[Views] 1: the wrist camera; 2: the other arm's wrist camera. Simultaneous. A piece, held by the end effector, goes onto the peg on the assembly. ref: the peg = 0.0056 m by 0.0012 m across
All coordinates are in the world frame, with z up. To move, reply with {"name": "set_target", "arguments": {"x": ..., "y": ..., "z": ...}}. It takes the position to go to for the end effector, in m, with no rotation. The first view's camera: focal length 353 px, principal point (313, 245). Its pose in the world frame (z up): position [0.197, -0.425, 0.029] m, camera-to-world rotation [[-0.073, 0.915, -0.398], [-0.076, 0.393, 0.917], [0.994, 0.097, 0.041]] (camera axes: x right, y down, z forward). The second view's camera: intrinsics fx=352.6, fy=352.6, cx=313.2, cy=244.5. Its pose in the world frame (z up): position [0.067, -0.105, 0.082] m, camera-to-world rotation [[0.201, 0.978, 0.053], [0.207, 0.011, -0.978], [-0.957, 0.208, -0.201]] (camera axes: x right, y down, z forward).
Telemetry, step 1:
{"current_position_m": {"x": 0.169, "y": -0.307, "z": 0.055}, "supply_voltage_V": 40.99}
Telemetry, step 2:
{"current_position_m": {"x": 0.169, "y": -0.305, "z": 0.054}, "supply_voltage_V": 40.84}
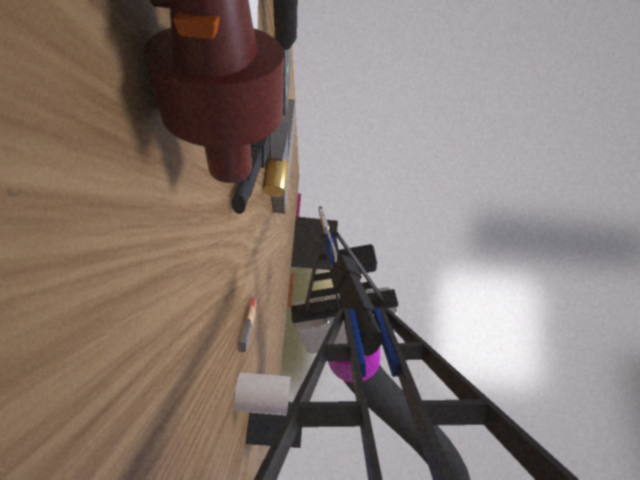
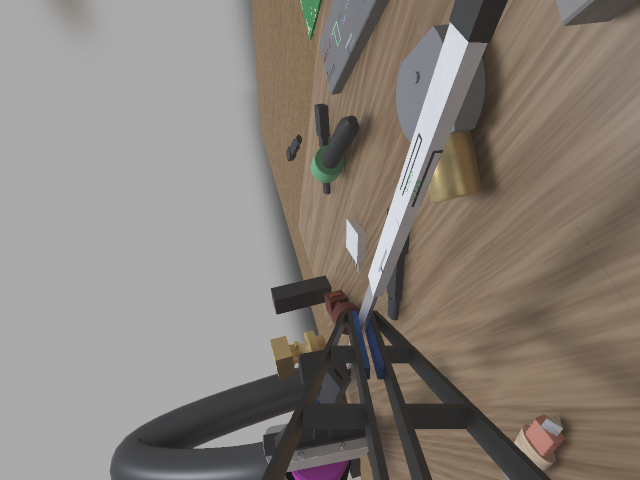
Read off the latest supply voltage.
40.84 V
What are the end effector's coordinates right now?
{"x": 0.169, "y": -0.305, "z": 0.054}
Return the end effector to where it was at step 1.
{"name": "set_target", "arguments": {"x": 0.169, "y": -0.307, "z": 0.055}}
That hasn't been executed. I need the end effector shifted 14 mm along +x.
{"name": "set_target", "arguments": {"x": 0.183, "y": -0.305, "z": 0.054}}
